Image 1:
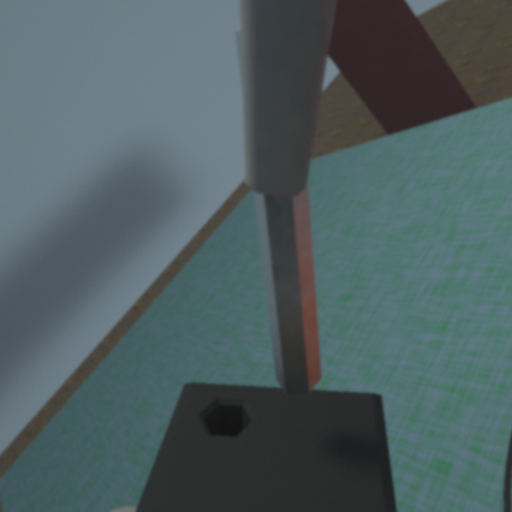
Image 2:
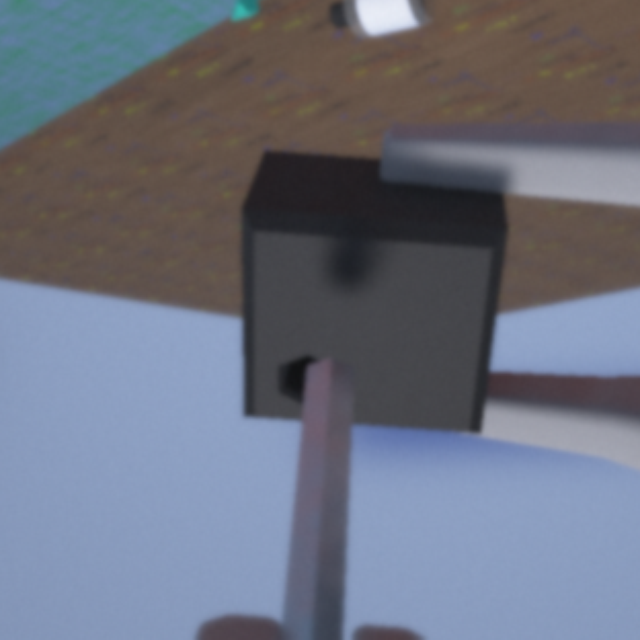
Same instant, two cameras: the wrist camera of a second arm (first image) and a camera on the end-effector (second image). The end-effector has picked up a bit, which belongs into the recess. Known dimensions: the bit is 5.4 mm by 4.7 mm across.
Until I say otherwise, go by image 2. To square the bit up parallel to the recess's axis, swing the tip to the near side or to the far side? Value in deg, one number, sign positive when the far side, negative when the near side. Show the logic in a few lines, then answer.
Tip at (330, 373)
20 mm back along its center line: (317, 557)
If it were straight, that would be at (303, 537)
The difference has a component of 19.8 px to the far side
At about 8.73 px/mm, that's 19.8 / 8.73 = 2.3 mm
Its rear end leans asin(2.3 / 20) = 7° that way, so its tip points to the near side
Answer: 7
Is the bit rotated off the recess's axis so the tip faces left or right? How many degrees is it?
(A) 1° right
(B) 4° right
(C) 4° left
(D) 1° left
C
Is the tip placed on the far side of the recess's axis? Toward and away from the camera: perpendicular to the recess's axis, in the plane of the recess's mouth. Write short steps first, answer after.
Image 2: tip at (330, 373), recess at (307, 380)
Image 1: tip at (299, 380), recess at (227, 416)
Let g be the gap along the axis, d the offset away from image 2's camera, and s the offset to the right in image 2
s ≈ 2.4 mm
In image 2 it looks -1.1 mm out along the axis: 0.66 g + 0.75 d - 0.01 s = -1.1
In image 1 it looks 8.3 mm across the axis (right is positive): -0.96 d - 0.29 s = 8.3
Solving: g = 9.0 mm, d = -9.4 mm
Answer: no
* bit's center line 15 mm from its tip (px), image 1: (288, 272)
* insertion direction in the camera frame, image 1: [-0.07, 0.93, 0.36]
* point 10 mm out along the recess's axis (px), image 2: (294, 444)
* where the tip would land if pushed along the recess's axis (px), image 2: (340, 318)
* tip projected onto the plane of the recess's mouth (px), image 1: (295, 440)
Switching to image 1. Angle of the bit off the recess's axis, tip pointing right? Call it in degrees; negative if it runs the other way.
7
